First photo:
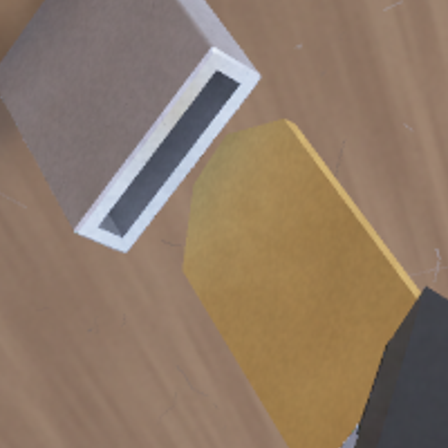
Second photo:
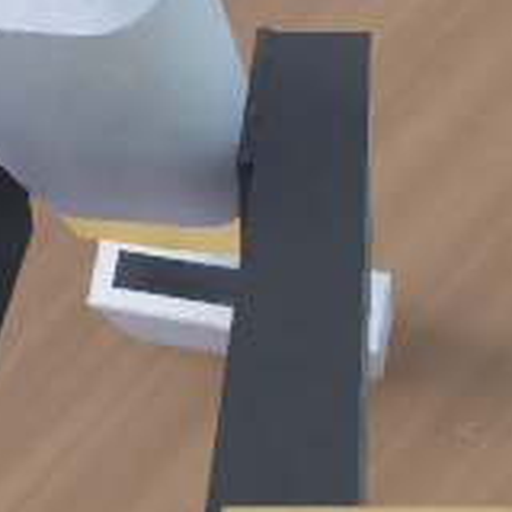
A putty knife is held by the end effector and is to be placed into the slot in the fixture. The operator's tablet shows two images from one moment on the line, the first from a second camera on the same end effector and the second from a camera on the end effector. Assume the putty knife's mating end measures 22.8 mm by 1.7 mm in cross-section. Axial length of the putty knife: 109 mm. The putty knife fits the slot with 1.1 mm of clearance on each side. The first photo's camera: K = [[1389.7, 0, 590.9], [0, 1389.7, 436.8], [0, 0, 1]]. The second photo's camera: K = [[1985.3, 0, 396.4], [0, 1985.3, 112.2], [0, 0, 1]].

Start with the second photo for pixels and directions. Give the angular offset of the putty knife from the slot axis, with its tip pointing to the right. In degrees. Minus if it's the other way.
0.0
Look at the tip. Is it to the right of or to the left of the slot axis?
left
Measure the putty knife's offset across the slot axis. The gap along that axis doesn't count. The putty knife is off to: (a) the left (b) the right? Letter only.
a
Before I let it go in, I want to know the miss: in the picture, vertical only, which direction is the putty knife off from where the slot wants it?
Up
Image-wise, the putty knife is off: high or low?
High
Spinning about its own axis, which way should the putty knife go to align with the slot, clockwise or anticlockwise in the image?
It should go clockwise.
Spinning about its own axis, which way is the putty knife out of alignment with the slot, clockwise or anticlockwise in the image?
It's out anticlockwise.
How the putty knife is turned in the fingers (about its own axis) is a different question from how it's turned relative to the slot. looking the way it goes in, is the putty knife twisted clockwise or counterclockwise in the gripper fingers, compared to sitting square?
clockwise
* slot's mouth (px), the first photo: [168, 156]
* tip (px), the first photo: [212, 160]
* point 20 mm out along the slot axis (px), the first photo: [230, 252]
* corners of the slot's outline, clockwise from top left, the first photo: [216, 69], [241, 83], [122, 238], [97, 227]
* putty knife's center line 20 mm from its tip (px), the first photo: [277, 258]
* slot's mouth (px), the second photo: [239, 288]
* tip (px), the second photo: [210, 249]
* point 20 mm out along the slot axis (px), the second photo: [221, 261]
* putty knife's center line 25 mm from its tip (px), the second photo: [183, 208]
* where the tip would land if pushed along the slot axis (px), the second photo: [213, 253]
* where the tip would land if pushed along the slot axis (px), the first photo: [202, 146]
